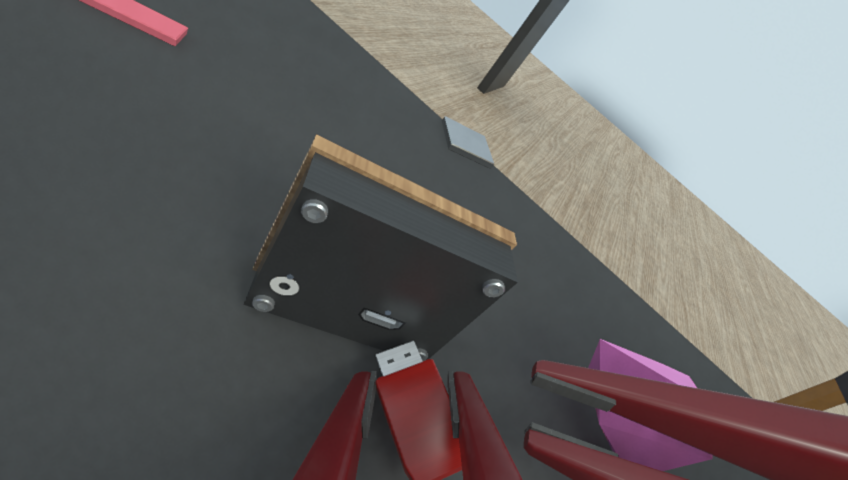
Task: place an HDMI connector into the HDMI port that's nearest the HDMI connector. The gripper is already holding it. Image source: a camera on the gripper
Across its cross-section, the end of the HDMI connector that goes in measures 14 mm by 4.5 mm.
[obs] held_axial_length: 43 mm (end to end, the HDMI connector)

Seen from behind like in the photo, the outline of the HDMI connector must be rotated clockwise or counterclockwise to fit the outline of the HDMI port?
clockwise
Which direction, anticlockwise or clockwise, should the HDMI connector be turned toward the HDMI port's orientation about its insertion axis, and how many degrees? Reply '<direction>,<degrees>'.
clockwise,31
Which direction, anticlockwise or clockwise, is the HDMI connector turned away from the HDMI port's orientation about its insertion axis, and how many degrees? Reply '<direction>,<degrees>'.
anticlockwise,31
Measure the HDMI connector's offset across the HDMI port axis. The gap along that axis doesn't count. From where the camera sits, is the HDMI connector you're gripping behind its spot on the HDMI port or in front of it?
Behind
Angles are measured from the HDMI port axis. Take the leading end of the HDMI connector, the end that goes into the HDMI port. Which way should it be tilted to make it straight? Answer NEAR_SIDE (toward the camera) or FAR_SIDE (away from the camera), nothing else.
FAR_SIDE
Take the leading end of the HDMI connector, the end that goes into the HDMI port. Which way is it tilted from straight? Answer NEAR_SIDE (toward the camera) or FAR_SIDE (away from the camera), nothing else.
NEAR_SIDE
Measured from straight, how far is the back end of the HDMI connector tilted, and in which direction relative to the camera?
5°, away from the camera
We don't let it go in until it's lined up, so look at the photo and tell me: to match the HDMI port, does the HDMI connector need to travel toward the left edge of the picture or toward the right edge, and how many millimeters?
Toward the left edge, 5.8 mm
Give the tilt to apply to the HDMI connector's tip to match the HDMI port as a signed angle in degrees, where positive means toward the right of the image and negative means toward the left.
+23°
